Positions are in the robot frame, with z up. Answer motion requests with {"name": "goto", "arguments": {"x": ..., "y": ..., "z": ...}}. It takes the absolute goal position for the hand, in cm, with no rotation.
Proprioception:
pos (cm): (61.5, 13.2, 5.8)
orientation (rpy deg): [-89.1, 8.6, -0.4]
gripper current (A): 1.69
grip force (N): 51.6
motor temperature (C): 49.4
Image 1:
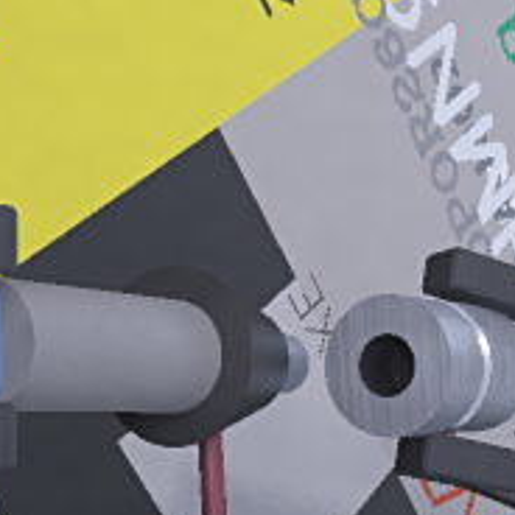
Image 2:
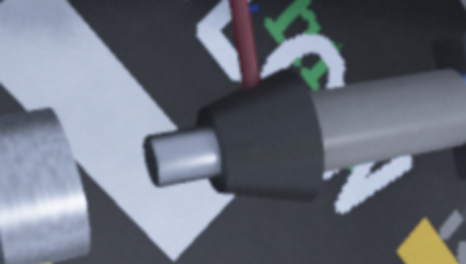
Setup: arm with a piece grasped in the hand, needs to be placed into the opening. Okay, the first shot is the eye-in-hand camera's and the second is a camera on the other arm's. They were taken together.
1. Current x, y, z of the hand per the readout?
(61.5, 13.2, 5.8)
